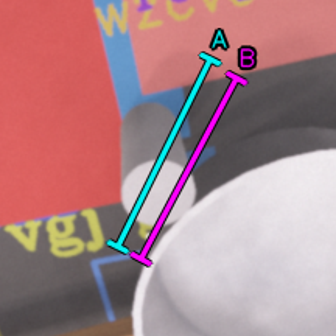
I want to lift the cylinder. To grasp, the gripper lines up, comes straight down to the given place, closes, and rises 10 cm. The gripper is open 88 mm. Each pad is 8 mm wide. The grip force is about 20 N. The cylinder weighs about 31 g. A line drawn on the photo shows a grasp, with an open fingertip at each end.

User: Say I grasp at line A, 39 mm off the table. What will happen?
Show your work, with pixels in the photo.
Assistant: Open fingertips: [117, 246] and [210, 59]
Way in: clear.
The fingers overlap it by 24 mm from their tips.
Width at the pads: 26 mm
Once gripped, the pads press on it head-on.
Weight: about 31 g
Center of mass: [153, 158], 1 mm horizontally from the middle of where it's gripped
The pads can hold that.
Answer: It's held firmly, and lifts cleanly.
